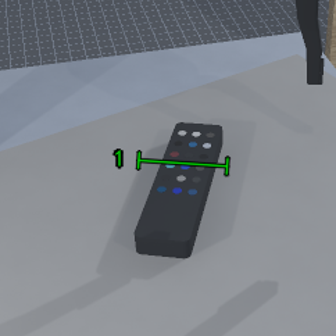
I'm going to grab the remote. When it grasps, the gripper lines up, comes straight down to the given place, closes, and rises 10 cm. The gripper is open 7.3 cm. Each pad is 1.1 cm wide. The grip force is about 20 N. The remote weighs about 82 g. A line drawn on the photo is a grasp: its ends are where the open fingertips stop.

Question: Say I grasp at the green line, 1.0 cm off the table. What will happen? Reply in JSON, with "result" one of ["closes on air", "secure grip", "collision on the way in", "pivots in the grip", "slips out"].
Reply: {"result": "secure grip"}
